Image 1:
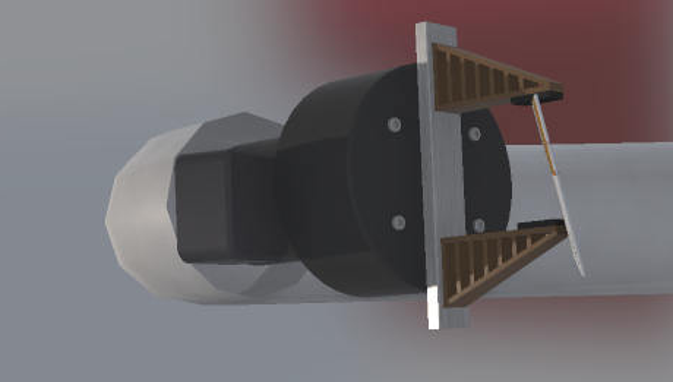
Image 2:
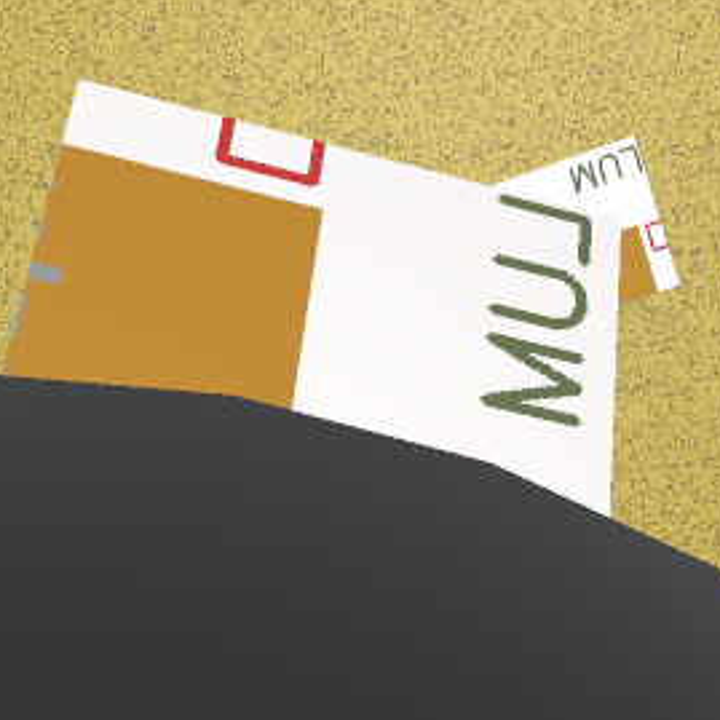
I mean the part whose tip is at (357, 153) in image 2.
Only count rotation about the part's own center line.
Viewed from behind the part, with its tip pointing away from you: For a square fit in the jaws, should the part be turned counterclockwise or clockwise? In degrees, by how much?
12° counterclockwise
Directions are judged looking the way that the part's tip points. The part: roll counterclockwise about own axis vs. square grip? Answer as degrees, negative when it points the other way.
-12
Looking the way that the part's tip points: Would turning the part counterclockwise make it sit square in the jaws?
yes
